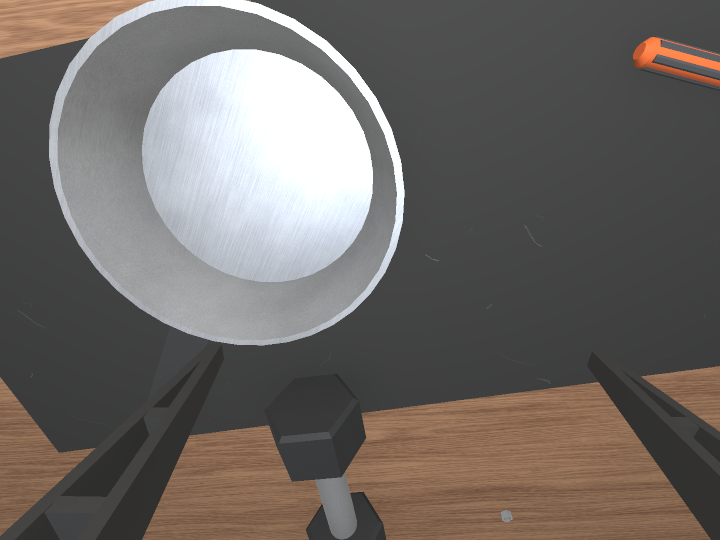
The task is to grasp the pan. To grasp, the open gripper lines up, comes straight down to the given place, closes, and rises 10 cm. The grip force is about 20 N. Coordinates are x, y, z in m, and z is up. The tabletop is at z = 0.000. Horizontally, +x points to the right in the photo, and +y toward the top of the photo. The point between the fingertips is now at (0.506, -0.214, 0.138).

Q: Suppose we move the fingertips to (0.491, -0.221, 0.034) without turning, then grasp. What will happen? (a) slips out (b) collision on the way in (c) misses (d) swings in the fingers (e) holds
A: d
